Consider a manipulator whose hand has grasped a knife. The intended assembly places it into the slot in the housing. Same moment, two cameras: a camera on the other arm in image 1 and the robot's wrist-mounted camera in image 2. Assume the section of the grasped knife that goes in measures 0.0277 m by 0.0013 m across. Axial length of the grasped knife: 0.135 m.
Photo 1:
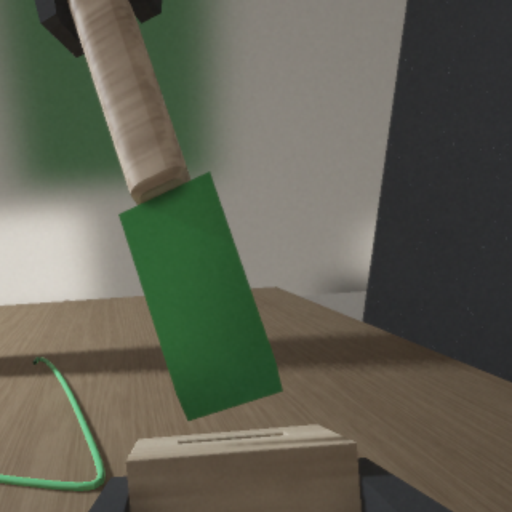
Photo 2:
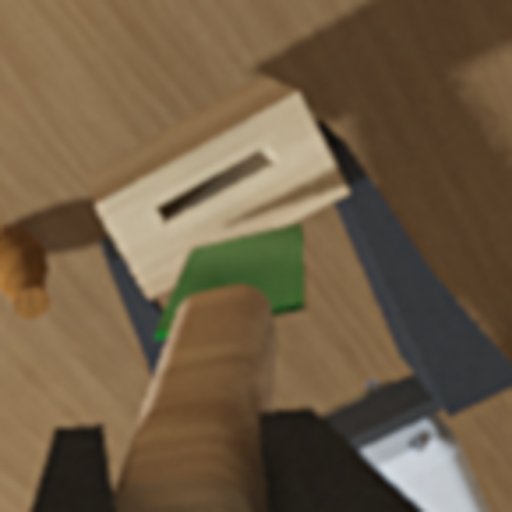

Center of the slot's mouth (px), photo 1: [231, 437]
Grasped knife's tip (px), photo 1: [234, 406]
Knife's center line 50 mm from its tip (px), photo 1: [176, 234]
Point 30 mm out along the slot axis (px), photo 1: [223, 335]
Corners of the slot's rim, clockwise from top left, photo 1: [179, 440], [283, 431], [287, 434], [178, 443]
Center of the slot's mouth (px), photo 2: [215, 185]
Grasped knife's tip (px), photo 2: [245, 235]
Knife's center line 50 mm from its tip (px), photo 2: [232, 301]
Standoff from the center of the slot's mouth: 10 mm
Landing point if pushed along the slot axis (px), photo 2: [237, 224]
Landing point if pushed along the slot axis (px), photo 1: [237, 445]
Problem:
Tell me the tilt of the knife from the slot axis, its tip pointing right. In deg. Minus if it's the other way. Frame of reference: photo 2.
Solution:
+15.1
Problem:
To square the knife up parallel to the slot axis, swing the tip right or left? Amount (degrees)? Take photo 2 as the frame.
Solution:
Left, 15.1°
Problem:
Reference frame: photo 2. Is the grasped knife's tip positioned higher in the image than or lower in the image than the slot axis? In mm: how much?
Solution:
Lower, 10 mm
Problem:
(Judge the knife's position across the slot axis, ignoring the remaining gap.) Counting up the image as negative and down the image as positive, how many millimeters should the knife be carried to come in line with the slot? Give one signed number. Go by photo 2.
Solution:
-10 mm
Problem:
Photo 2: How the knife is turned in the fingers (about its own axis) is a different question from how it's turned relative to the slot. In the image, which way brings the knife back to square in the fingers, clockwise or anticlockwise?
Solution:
clockwise
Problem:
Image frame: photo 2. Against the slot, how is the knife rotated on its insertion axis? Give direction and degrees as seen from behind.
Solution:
Clockwise 11.8°
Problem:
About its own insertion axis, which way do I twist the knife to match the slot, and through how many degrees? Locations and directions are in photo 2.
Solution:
Counterclockwise, through 11.8 degrees.
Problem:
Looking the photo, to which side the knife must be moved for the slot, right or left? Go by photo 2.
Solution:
Left
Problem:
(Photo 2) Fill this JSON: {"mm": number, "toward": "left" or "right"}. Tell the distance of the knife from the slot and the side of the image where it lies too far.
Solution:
{"mm": 6, "toward": "right"}
